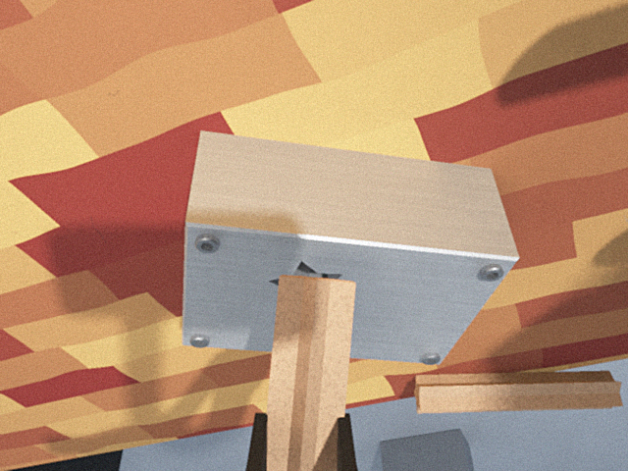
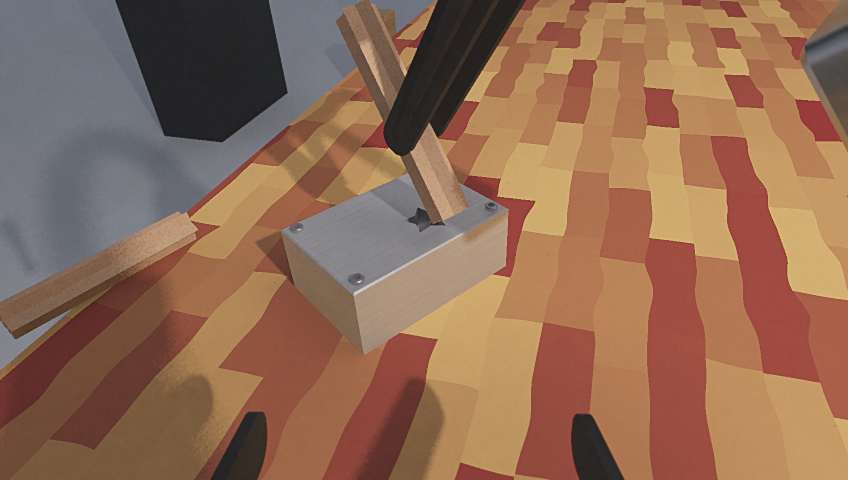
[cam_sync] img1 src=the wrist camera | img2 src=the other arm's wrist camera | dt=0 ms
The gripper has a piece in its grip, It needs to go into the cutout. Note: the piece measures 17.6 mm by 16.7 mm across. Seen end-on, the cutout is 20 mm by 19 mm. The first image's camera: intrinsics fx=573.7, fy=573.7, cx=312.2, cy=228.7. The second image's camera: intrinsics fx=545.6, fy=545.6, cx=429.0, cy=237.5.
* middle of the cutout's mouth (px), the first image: (307, 284)
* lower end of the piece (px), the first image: (317, 277)
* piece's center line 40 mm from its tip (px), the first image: (302, 452)
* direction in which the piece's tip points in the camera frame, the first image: [0.09, -0.99, 0.07]
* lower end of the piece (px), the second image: (452, 215)
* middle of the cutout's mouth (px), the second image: (425, 218)
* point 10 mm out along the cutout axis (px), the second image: (424, 199)
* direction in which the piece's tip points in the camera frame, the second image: [0.43, 0.90, 0.09]
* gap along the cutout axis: 10 mm
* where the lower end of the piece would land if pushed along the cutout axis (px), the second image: (452, 234)
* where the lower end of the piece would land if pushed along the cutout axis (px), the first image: (316, 244)
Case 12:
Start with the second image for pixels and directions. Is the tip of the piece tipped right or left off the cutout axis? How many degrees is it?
right, 23°
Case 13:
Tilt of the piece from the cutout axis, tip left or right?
right
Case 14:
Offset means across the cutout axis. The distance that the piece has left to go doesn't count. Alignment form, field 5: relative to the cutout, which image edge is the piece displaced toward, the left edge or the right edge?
Right edge
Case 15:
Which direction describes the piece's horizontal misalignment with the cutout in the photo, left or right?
Right
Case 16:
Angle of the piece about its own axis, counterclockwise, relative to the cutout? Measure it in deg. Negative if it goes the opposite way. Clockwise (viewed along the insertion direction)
-7
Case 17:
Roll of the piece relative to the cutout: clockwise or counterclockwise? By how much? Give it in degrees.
clockwise, 7°
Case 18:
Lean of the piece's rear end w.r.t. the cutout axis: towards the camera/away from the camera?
away
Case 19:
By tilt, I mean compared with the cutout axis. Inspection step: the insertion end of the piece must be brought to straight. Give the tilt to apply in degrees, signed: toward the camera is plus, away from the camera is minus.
-30°
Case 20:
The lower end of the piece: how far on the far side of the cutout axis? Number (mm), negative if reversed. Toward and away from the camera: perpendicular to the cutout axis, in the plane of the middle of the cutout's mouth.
-13
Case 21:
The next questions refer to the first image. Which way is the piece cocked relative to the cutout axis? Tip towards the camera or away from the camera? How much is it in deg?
towards, 37°
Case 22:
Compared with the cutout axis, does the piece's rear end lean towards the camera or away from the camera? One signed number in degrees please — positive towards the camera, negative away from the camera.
-37
